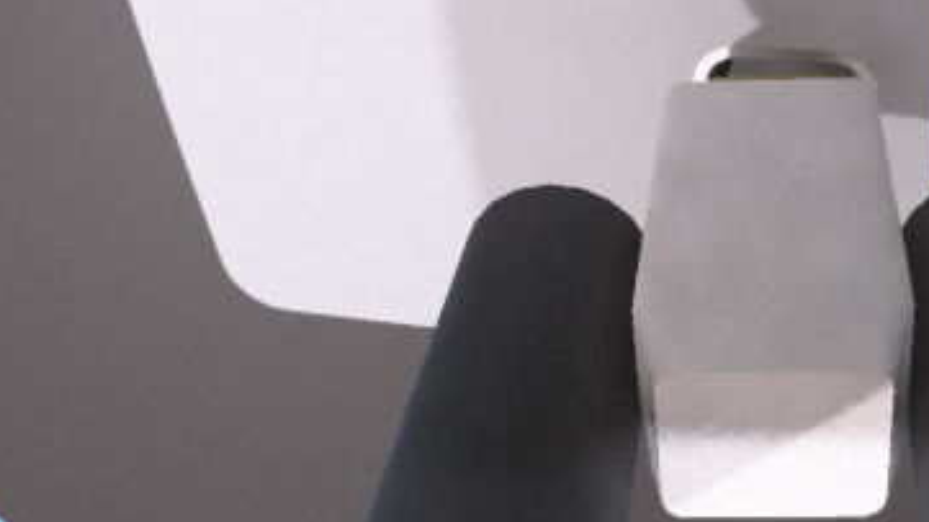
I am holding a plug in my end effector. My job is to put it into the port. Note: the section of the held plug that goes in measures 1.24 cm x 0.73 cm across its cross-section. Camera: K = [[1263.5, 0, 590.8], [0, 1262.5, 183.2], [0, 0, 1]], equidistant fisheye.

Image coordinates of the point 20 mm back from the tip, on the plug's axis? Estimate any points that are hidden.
(772, 254)

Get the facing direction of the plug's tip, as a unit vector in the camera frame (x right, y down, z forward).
[0.11, -0.50, 0.86]

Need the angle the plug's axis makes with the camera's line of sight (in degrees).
27

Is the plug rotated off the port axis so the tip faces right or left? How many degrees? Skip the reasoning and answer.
7° left

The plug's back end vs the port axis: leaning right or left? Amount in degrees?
7° right

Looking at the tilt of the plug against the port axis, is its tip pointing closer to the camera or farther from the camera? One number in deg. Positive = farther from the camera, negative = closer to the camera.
9

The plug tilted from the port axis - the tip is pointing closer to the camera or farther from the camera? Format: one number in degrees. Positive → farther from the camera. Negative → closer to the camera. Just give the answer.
9

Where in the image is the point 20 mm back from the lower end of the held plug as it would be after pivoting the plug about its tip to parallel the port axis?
(726, 285)

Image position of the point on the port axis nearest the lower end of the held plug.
(779, 123)

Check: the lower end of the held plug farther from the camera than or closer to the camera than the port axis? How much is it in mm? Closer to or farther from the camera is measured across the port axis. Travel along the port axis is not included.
0 mm

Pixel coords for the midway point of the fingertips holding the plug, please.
(772, 266)

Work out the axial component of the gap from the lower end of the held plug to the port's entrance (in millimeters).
3

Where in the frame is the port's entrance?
(785, 101)

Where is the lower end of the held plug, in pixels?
(769, 116)

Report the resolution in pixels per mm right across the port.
12.3
